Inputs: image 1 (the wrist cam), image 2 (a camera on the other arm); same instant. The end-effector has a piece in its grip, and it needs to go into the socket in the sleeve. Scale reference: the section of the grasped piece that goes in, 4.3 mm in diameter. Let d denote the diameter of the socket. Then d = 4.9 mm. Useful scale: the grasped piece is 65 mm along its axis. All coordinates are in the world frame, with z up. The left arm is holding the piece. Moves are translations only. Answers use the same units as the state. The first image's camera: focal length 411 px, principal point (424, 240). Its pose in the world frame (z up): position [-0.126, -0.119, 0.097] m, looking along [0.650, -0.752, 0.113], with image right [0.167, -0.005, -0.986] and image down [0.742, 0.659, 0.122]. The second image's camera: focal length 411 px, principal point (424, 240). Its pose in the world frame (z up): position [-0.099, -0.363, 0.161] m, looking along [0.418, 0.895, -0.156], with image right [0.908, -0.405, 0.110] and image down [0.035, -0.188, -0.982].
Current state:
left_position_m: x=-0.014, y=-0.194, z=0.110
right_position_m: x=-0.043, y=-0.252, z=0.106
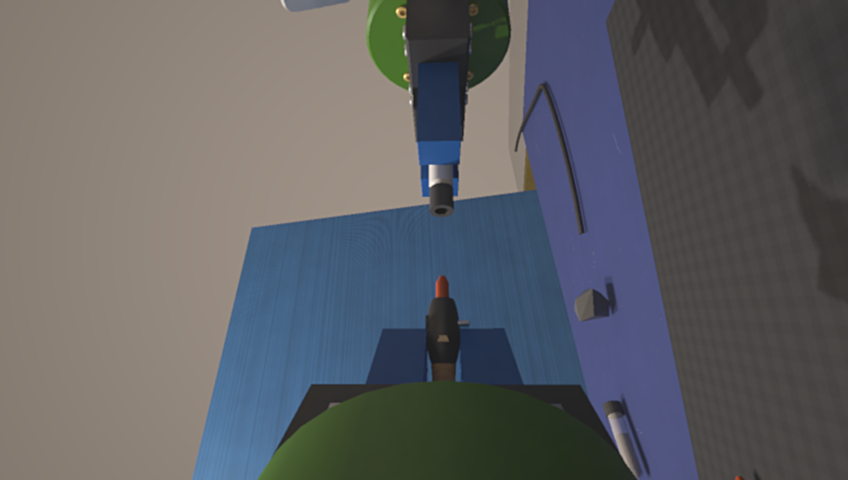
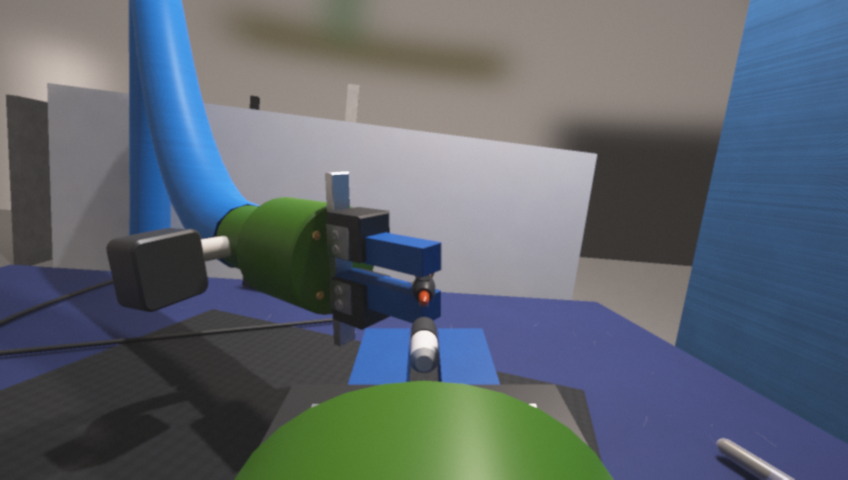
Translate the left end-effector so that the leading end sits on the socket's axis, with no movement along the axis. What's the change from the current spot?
x=0.000, y=0.000, z=0.000
